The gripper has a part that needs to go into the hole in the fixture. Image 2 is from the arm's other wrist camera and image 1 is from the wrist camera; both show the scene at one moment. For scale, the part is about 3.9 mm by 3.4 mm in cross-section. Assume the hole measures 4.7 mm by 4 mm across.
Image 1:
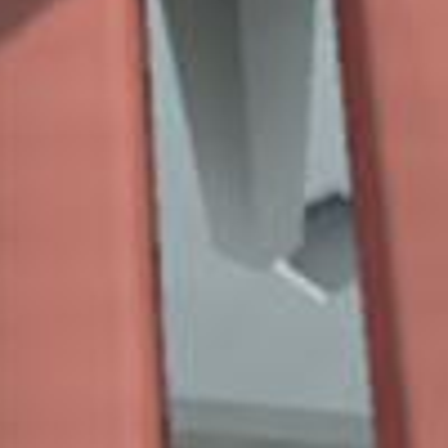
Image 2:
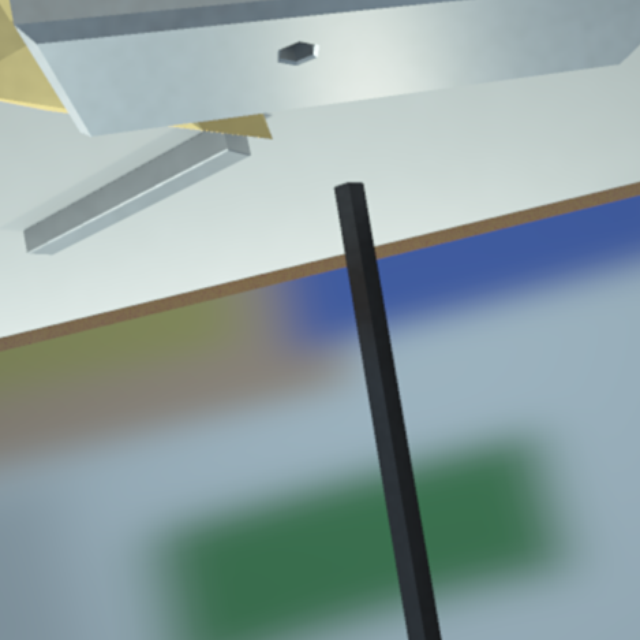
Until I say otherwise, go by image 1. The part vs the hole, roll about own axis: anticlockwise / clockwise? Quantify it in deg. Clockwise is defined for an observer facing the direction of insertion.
10° anticlockwise
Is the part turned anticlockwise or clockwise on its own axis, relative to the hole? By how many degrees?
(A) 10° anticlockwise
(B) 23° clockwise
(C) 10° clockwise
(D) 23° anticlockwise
A
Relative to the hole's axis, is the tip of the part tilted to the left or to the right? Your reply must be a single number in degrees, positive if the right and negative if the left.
-4
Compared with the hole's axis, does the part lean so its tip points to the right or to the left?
left
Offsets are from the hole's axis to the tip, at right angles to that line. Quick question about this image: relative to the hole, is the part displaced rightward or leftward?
It's displaced leftward.
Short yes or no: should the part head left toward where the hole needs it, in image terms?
No
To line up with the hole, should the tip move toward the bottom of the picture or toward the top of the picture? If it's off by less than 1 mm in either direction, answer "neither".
up
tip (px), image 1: (255, 223)
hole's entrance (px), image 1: (331, 241)
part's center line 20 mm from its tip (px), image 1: (249, 145)
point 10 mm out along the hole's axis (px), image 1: (318, 212)
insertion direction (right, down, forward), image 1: [0.07, 0.12, 0.99]
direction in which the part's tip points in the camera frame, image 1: [0.00, 0.12, 0.99]
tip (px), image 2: (348, 186)
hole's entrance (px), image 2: (298, 54)
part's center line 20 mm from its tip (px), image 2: (378, 364)
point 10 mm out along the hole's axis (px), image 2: (317, 134)
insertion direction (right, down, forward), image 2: [-0.24, -0.96, 0.12]
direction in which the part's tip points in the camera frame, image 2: [-0.17, -0.98, 0.13]
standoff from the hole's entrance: 1.71 cm
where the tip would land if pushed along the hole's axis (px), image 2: (314, 45)
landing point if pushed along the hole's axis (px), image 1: (285, 272)
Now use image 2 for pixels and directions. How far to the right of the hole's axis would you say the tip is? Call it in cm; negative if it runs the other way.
0.21
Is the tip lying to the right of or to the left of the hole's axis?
right
